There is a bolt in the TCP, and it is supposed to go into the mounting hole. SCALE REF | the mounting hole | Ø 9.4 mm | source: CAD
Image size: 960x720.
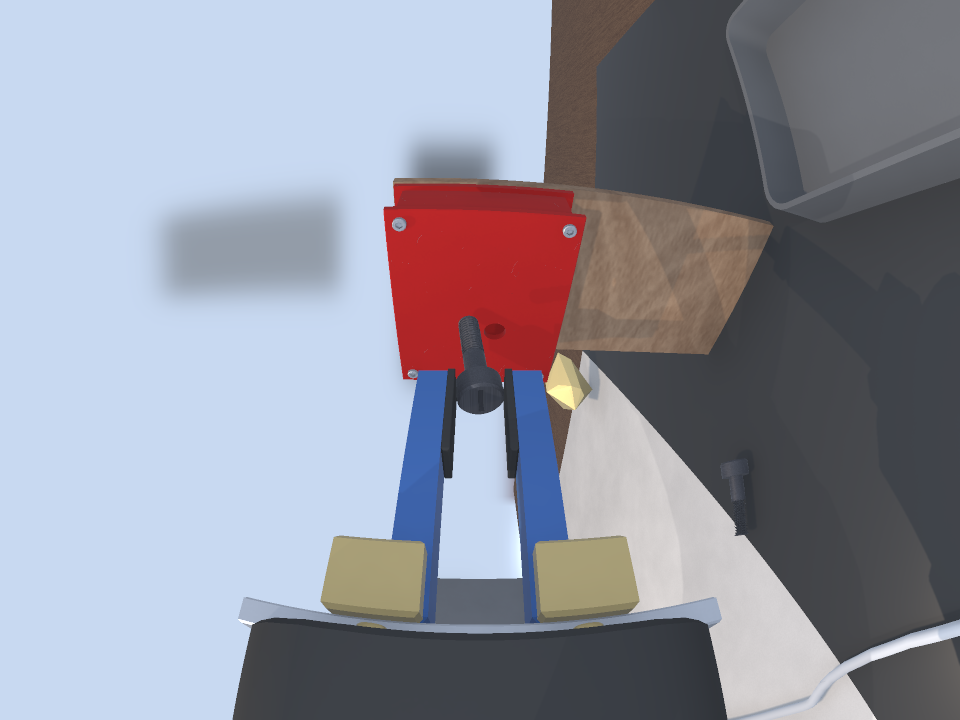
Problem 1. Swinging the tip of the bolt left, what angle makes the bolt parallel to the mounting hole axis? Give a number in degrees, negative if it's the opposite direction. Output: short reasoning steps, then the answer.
Tip at (468, 323)
30 mm back along its center line: (477, 379)
If it were straight, that would be at (467, 383)
The difference has a component of 10.4 px right
At about 3.01 px/mm, that's 10.4 / 3.01 = 3.5 mm
Its rear end leans asin(3.5 / 30) = 7° that way, so its tip points left
Answer: -7

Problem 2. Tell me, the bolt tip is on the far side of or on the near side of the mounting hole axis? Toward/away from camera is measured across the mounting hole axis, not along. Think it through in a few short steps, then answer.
Tip at (468, 323), mounting hole at (494, 331)
Gap along the axis ≈ 10.7 mm
Pushed straight in, it lands at (468, 305)
Its miss has a component of 26.4 px to the near side
Scale that way ≈ 1.81 px/mm
Offset = 26.4 / 1.81 = 14.6 mm
Answer: Near side
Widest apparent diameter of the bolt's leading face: 20 px
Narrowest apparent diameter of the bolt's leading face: 15 px
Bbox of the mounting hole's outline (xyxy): [483, 323, 505, 339]
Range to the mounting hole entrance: 17.3 cm
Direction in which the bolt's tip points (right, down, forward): [-0.13, -0.69, 0.71]
